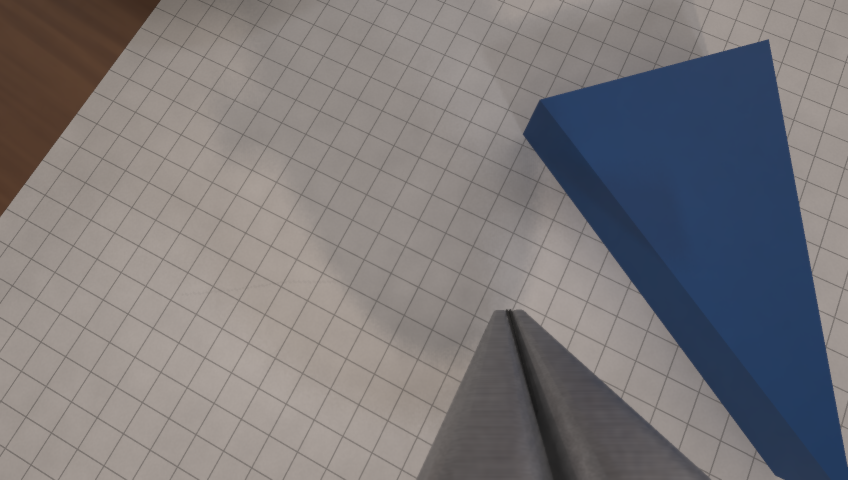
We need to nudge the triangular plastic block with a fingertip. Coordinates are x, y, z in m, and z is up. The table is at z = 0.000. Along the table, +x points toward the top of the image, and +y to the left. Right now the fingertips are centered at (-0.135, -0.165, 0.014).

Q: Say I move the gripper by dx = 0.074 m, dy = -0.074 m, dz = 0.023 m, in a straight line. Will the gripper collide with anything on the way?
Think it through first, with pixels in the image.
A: Path of the gripper's tip: (505, 331) to (796, 42)
Height above the table: 0.014 m to 0.036 m
After 0.046 m, a finger hits the triangular plastic block at (634, 222).
Answer: Yes.

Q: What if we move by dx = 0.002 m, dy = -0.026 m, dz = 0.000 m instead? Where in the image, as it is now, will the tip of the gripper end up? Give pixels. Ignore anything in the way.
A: (596, 325)

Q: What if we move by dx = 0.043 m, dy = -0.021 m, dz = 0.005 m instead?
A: (575, 181)

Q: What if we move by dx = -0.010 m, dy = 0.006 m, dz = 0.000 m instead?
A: (483, 367)
